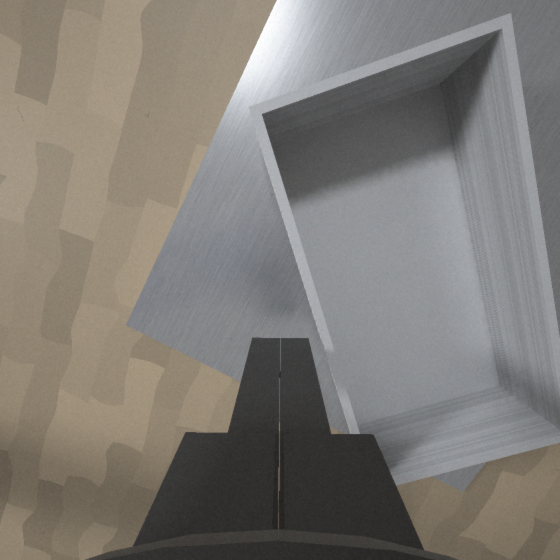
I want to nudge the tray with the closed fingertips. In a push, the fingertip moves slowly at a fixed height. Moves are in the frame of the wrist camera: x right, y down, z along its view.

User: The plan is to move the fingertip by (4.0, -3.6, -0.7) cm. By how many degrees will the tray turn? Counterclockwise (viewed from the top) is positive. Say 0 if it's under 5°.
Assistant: -14
